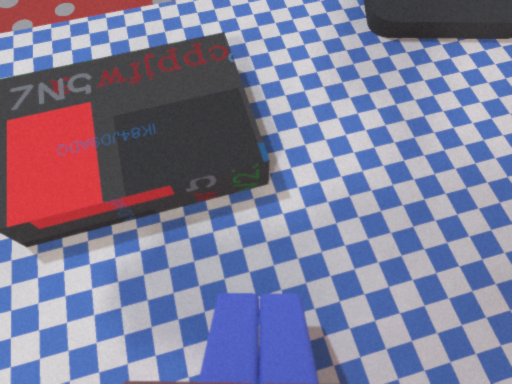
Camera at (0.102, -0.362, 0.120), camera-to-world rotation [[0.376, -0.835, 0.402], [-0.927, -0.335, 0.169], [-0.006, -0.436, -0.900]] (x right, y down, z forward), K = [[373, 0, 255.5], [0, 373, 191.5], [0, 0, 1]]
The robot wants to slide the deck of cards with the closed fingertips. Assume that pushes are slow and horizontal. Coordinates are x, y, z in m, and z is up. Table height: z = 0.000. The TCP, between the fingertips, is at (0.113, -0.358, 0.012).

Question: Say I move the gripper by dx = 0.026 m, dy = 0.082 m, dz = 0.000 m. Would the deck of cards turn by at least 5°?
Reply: Yes.

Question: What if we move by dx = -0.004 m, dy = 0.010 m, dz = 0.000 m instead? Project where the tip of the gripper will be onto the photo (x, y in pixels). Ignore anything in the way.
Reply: (219, 325)
